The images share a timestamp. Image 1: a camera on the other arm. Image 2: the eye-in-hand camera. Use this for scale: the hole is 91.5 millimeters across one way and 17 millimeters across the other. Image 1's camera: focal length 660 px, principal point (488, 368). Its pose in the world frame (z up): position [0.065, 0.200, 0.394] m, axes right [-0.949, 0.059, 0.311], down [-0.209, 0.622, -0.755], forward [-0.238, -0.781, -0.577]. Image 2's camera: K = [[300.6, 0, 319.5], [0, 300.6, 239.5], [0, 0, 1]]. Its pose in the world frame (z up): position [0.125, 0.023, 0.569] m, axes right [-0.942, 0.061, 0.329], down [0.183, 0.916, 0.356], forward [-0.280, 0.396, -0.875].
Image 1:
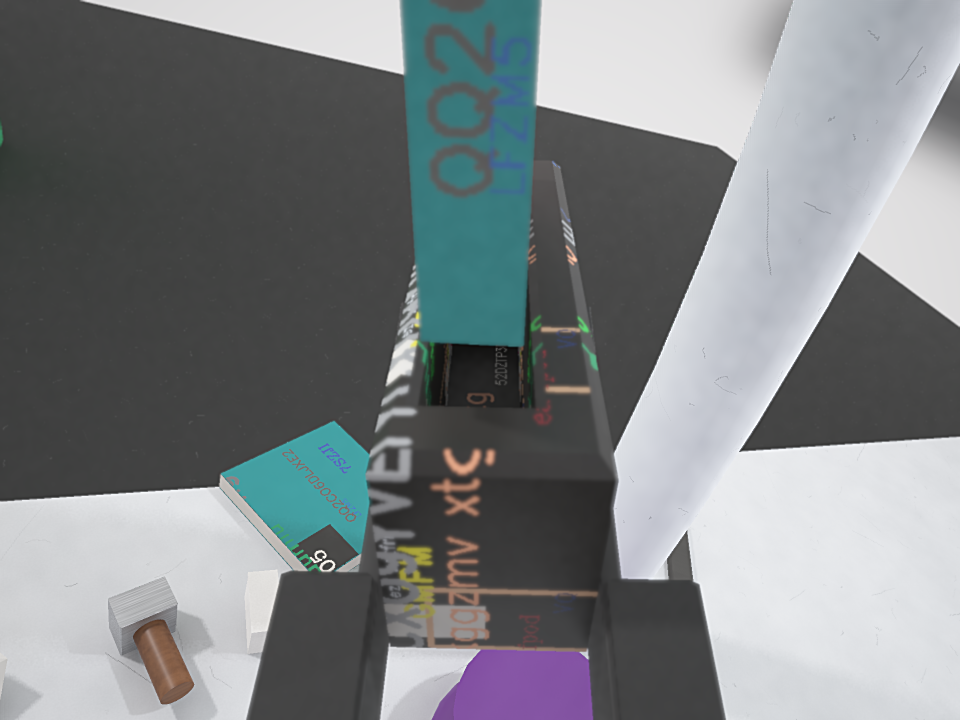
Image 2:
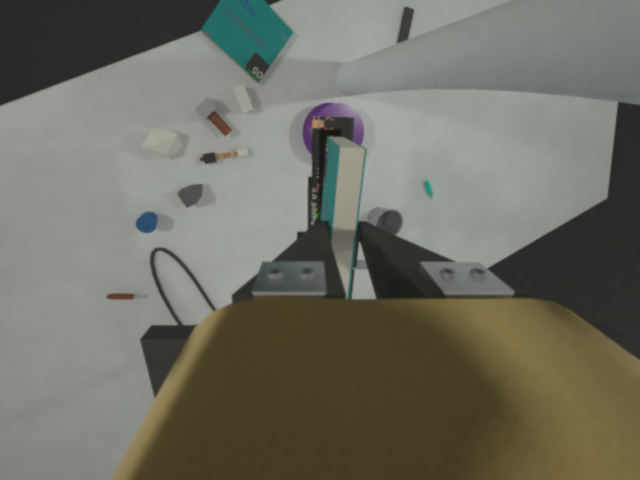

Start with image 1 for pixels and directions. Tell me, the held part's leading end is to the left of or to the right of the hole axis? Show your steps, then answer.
Leading end at (493, 208), hole at (484, 252)
Gap along the axis ≈ 10.4 mm
Pushed straight in, it lands at (492, 259)
Its miss has a component of 8.2 px to the right
Scale that way ≈ 5.11 px/mm
Offset = 8.2 / 5.11 = 1.6 mm
Final answer: Right
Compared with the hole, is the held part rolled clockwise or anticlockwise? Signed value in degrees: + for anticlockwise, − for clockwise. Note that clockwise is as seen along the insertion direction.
-3
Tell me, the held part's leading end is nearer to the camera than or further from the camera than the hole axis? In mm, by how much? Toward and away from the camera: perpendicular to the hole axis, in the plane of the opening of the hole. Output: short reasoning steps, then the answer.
Image 1: leading end at (493, 208), hole at (484, 252)
Image 2: leading end at (331, 194), hole at (328, 188)
Let g be the gap along the axis, d the offset away from image 1's camera, and s the offset to the right in image 1
s ≈ 1.6 mm
In image 1 it looks 7.9 mm out along the axis: 0.89 g + 0.45 d = 7.9
In image 2 it looks 5.4 mm out along the axis: 0.22 g - 0.94 d + 0.27 s = 5.4
Solving: g = 10.3 mm, d = -2.9 mm
Final answer: Nearer, 2.9 mm
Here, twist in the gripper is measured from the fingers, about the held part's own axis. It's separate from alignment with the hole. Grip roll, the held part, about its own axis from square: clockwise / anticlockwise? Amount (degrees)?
Clockwise, 3°
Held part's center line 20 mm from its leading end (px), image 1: (495, 95)
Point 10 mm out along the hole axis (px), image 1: (485, 204)
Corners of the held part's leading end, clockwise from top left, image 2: (327, 136), (344, 137), (334, 245), (319, 244)
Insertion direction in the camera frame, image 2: [-0.03, -0.37, 0.93]
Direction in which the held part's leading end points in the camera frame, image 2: [-0.03, -0.37, 0.93]
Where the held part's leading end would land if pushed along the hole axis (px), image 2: (330, 191)
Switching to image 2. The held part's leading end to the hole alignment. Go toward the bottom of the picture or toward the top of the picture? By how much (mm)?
Up, 2.9 mm
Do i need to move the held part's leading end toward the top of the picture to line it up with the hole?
Yes
